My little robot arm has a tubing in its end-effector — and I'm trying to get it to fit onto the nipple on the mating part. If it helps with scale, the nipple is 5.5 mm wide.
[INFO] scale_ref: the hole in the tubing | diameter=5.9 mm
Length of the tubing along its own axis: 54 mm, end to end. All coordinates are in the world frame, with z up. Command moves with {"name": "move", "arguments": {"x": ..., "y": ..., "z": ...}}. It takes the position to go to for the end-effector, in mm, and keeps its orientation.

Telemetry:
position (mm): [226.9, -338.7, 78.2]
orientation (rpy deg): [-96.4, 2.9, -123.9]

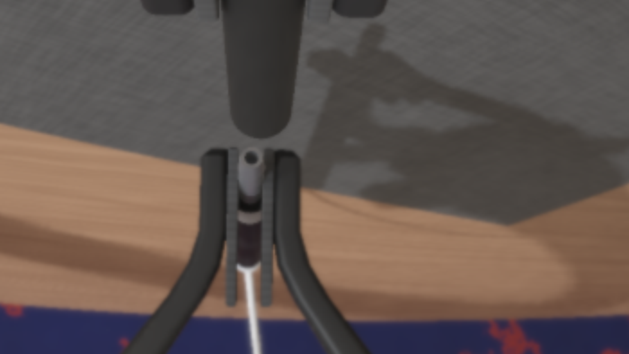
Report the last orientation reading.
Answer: [-96.4, 2.9, -123.9]
